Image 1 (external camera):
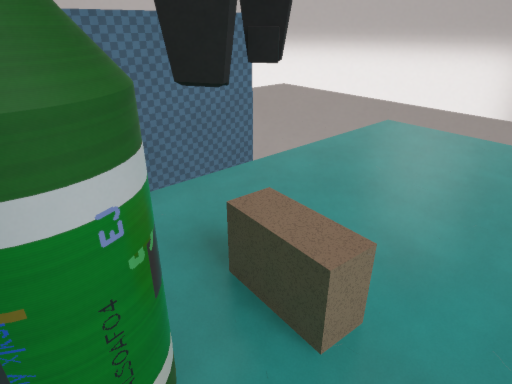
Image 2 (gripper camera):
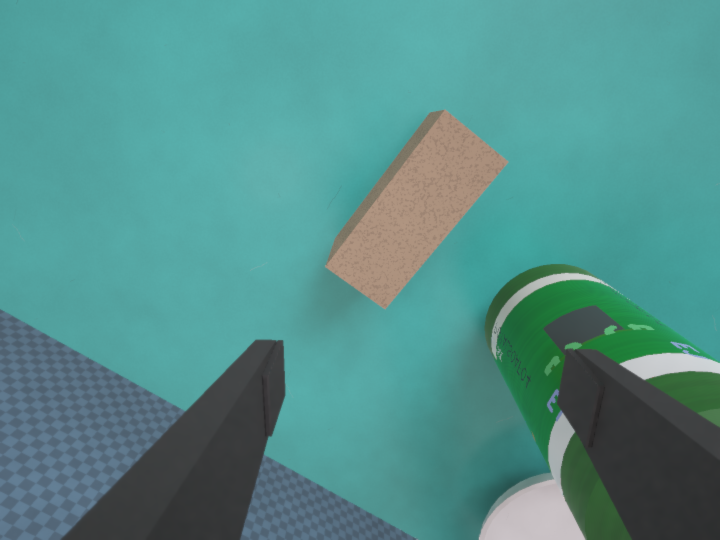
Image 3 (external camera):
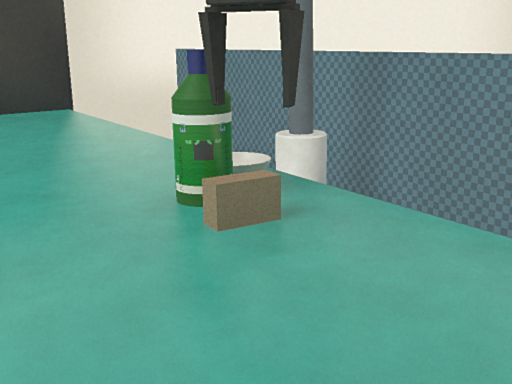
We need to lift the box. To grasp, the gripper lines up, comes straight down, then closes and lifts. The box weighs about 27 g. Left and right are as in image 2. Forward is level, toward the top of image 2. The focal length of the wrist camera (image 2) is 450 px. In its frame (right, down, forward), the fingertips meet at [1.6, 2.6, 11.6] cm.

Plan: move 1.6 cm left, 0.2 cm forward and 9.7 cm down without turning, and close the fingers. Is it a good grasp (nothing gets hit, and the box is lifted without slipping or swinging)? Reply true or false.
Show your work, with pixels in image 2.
Open fingertips: [289, 254] and [442, 258]
Their height above the table: 1.8 cm
Way in: clear.
The fingers overlap it by 2.9 cm from their tips.
Width at the pads: 4.0 cm
Once gripped, the pads press on it about 10° from head-on.
Weight: about 27 g
Center of mass: [408, 205], 2.9 cm horizontally from the middle of where it's gripped
The pads can hold that.
Answer: true

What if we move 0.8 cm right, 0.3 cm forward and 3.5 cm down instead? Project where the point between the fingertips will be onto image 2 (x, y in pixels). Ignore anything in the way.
[436, 309]

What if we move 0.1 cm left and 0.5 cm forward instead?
[417, 355]

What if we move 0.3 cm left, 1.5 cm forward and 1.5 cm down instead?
[408, 295]

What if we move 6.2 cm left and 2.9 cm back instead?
[197, 457]

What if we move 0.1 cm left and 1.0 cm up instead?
[421, 393]

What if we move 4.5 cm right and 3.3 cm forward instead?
[623, 251]

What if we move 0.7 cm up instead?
[424, 387]

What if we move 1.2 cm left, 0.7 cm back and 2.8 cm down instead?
[374, 343]
